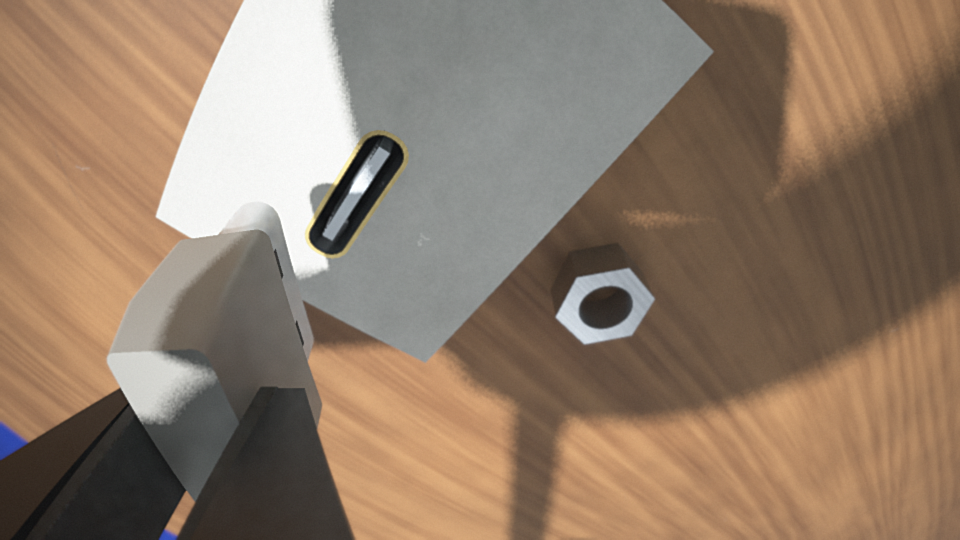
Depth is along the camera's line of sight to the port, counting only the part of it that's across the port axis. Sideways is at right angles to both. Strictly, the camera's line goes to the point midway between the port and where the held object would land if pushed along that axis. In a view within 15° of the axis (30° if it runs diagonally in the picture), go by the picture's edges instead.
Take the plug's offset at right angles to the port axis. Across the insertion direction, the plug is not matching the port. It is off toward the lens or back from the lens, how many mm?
Back from the lens, 6 mm.
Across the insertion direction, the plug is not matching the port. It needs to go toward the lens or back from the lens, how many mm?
Toward the lens, 6 mm.
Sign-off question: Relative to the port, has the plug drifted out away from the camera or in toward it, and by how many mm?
Out away from the camera, 6 mm
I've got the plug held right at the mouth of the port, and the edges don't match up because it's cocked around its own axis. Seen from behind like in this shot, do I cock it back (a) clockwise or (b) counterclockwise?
a
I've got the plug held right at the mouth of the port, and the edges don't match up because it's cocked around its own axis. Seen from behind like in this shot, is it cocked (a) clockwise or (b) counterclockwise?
b
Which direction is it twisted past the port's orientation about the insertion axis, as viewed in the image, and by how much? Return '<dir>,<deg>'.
counterclockwise,39.9
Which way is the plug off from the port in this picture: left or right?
left
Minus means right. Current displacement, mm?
5 mm
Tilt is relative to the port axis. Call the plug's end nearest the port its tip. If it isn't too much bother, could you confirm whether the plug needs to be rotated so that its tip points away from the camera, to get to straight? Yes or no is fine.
No
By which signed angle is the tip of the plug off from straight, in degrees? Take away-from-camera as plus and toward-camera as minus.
+6.2°
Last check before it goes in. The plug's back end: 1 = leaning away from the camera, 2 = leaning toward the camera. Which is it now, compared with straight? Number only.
2
